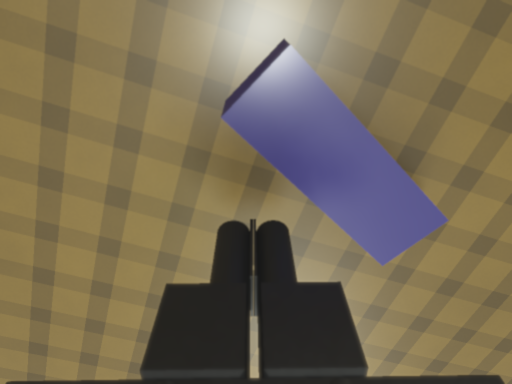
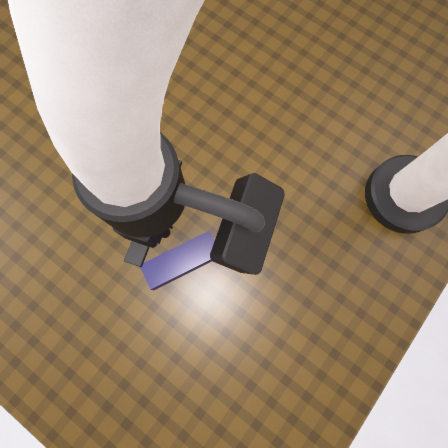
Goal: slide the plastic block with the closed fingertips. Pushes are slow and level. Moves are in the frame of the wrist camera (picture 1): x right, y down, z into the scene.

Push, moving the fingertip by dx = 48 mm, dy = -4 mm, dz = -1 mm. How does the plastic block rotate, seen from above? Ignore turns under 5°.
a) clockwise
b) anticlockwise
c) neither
b

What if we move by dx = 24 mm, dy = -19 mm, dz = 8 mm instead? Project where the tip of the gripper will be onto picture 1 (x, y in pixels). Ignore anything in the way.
(314, 186)

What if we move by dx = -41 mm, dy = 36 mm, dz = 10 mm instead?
(152, 323)
